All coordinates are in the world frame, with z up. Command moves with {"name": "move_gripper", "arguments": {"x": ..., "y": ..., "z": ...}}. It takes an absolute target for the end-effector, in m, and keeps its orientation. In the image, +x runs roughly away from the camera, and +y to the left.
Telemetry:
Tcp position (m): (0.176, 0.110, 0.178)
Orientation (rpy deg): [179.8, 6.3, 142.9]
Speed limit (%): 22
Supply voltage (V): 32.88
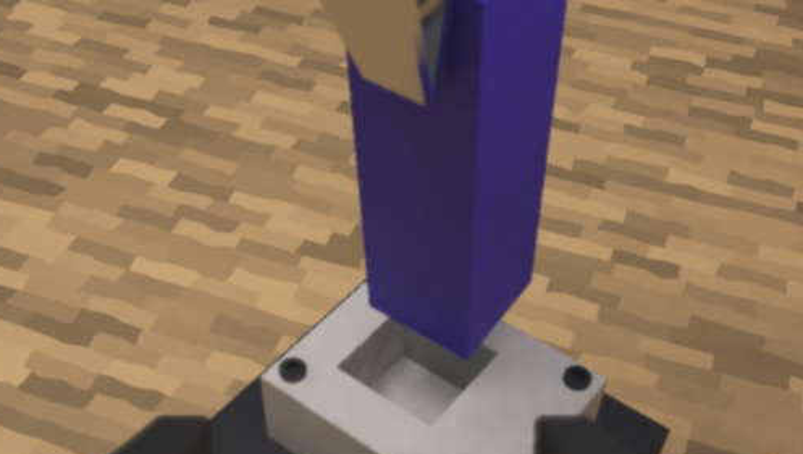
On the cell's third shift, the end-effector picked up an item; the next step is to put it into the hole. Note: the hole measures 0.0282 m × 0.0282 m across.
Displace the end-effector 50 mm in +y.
{"name": "move_gripper", "arguments": {"x": 0.176, "y": 0.160, "z": 0.178}}
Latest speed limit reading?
22%
